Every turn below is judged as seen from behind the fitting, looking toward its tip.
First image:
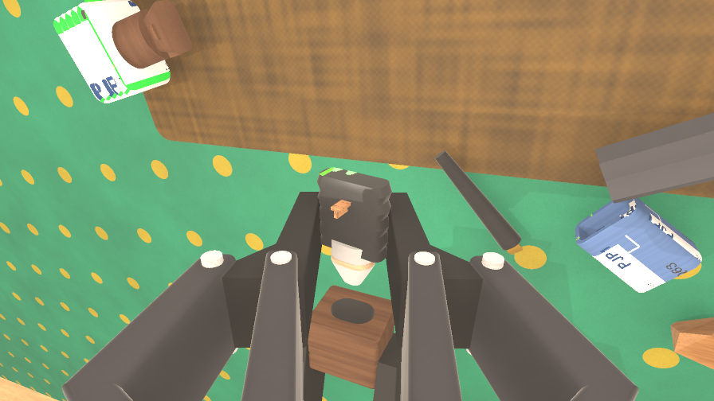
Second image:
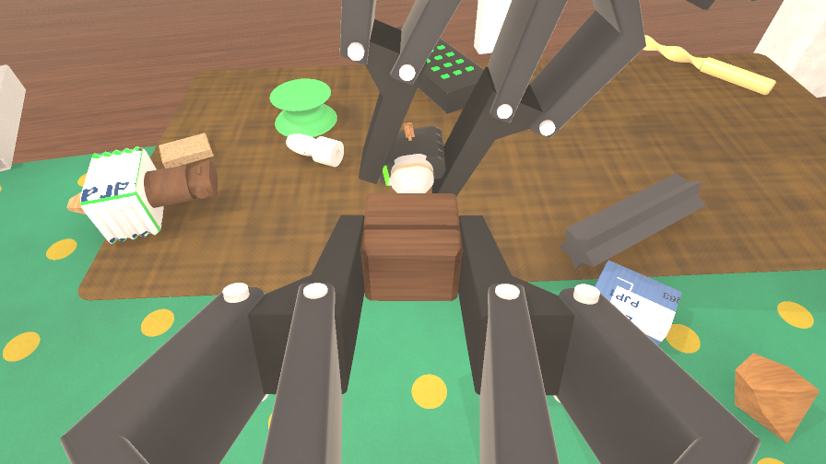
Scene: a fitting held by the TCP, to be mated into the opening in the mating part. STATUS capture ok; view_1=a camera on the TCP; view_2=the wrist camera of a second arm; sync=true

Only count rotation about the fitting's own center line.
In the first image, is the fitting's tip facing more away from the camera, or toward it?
Away

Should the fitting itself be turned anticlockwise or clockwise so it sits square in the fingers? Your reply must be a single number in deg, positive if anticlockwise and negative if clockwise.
32
